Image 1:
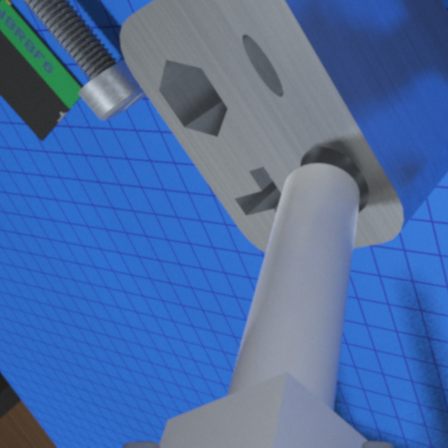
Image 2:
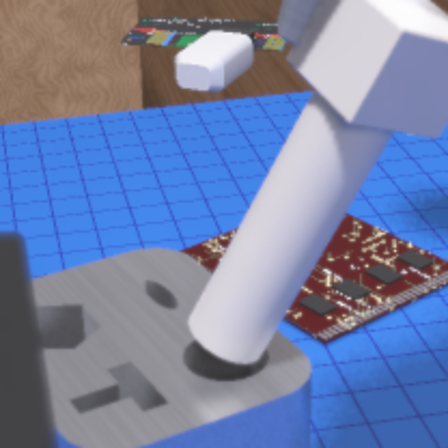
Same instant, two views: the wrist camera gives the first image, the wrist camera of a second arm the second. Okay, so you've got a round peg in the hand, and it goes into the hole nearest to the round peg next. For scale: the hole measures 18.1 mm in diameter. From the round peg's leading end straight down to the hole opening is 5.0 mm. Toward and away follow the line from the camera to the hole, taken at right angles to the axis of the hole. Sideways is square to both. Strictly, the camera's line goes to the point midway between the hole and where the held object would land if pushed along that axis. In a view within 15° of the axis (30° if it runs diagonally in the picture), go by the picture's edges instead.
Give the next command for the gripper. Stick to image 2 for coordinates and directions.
Swing the round peg's tail end 26° left, pivoting on its leading end. Then push it straight in.
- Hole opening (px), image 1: (334, 181)
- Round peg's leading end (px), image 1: (321, 194)
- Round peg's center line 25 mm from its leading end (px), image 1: (305, 275)
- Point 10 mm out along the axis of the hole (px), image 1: (308, 206)
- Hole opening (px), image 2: (225, 356)
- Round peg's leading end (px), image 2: (225, 336)
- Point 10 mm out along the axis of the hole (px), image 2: (224, 315)
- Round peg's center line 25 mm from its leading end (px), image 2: (279, 241)
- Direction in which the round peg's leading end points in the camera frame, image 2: [-0.38, 0.79, 0.47]
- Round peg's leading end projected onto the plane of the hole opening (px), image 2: (225, 356)
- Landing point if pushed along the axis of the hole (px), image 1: (334, 181)
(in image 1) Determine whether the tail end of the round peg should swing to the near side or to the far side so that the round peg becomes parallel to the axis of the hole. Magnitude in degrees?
17° to the far side
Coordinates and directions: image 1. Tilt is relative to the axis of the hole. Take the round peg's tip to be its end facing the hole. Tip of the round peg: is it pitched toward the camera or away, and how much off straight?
Away, 17°
